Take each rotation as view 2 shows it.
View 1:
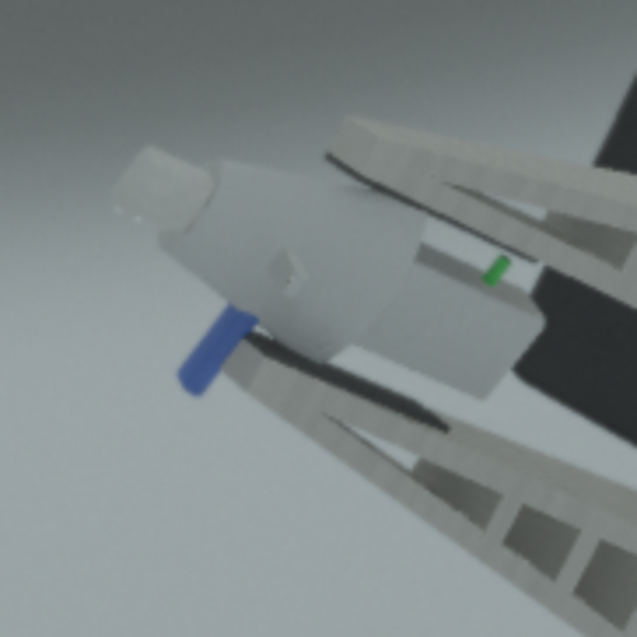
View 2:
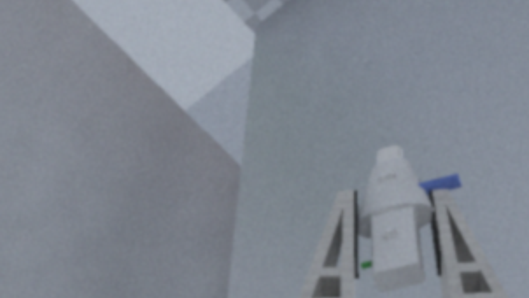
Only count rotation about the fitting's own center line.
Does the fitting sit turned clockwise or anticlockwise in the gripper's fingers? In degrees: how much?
15° anticlockwise
